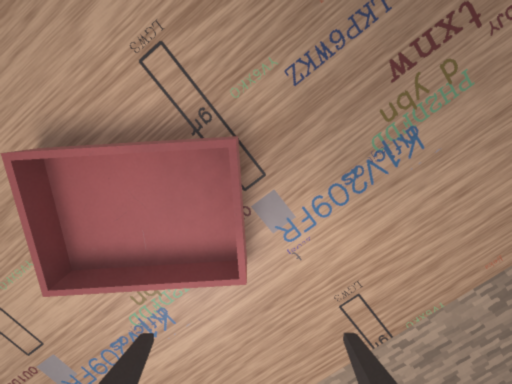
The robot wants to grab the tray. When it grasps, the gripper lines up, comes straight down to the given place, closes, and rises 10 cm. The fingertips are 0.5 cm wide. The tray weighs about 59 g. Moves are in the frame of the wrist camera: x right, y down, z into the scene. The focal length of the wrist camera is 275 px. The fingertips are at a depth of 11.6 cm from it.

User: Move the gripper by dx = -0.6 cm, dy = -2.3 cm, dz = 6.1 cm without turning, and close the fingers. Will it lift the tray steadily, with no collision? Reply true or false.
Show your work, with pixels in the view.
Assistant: Open fingertips: (180, 251) and (304, 251)
Their height above the table: 0.6 cm
Way in: clear.
The fingers overlap it by 1.9 cm from their tips.
Width at the pads: 0.4 cm
Once gripped, the pads press on it head-on.
Weight: about 59 g
Center of mass: (144, 213), 6.5 cm horizontally from the middle of where it's gripped
The pads can hold that.
Answer: true

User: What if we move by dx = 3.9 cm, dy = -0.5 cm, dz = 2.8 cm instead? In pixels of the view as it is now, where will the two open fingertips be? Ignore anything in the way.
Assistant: (247, 299) and (399, 299)
